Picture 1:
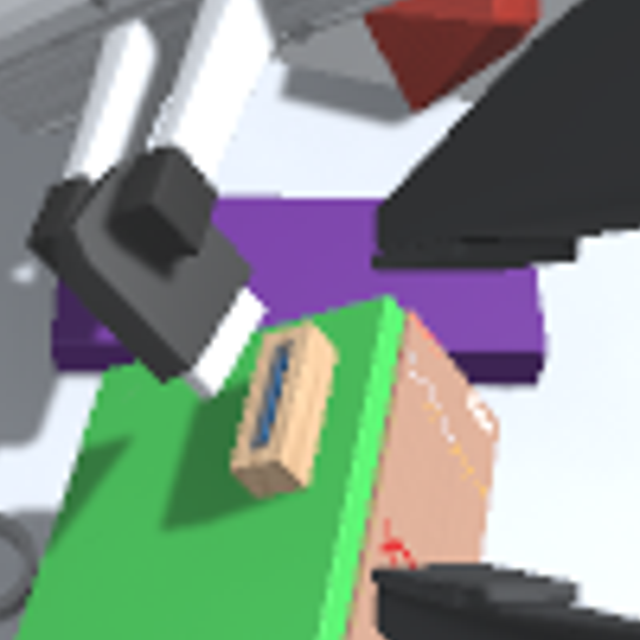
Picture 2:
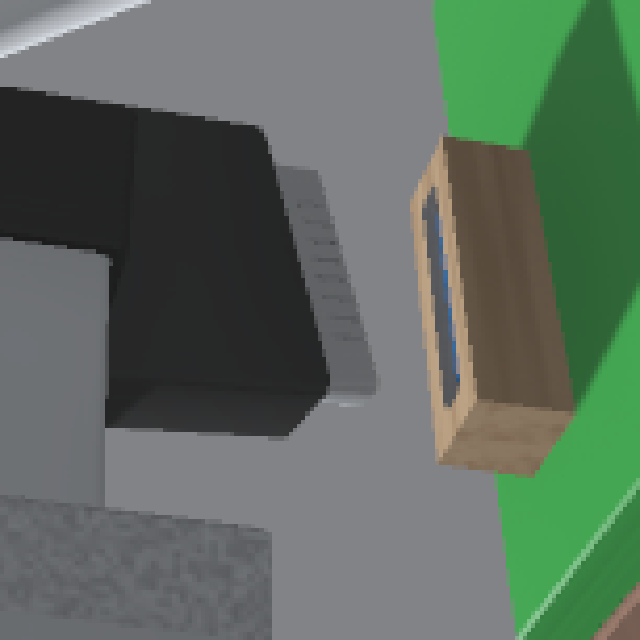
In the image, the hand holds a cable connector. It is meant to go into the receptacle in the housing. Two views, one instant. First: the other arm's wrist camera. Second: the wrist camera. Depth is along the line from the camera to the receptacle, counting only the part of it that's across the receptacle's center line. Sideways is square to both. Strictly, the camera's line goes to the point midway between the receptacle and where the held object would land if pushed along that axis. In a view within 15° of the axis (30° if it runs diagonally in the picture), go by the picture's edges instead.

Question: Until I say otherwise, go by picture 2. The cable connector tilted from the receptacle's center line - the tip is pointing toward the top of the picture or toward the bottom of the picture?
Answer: Up
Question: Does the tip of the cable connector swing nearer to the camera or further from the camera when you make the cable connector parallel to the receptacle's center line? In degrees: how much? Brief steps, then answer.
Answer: If it were straight, the cable connector would be seen about 76° from end-on
It's seen about 58° from end-on
Its tail end leans 76 - 58 = 18° nearer to the camera, so its tip points further from the camera
So: Nearer, 18 deg
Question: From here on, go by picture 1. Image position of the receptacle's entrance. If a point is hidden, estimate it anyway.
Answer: (271, 394)
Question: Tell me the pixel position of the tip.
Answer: (235, 353)
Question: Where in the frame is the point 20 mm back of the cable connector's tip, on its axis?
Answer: (165, 280)
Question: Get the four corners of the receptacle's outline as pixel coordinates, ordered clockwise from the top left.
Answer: (274, 344), (294, 338), (268, 448), (247, 452)
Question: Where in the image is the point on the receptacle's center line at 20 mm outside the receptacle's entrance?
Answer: (214, 332)
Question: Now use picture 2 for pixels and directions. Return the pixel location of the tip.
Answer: (338, 282)
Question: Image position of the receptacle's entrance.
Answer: (440, 291)
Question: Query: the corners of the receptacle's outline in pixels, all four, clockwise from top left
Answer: (435, 179), (460, 389), (445, 415), (422, 206)
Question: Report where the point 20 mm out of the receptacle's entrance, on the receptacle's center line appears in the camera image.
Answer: (251, 263)
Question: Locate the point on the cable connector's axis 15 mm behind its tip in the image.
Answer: (207, 268)
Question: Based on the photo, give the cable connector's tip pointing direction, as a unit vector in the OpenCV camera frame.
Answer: [0.88, 0.16, 0.44]
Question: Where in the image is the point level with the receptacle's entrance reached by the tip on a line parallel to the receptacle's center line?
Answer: (446, 298)
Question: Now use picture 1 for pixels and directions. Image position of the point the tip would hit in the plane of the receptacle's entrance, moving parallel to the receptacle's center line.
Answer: (267, 388)
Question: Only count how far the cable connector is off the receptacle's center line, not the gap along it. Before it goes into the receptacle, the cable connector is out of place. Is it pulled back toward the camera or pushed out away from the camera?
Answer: Pushed out
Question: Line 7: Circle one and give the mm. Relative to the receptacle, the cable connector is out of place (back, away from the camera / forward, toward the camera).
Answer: Back, away from the camera, 2.3 mm
